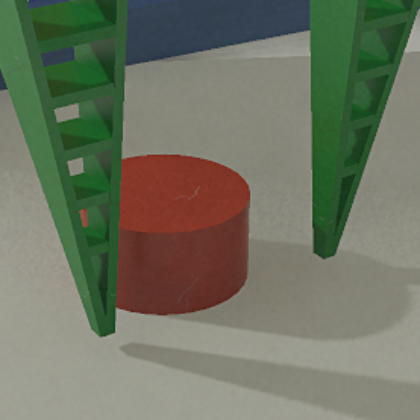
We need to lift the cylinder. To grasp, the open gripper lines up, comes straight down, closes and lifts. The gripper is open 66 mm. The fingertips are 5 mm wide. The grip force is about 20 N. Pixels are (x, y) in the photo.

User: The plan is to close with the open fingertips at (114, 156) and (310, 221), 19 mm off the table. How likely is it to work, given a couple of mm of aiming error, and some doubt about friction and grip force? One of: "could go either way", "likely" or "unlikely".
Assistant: could go either way
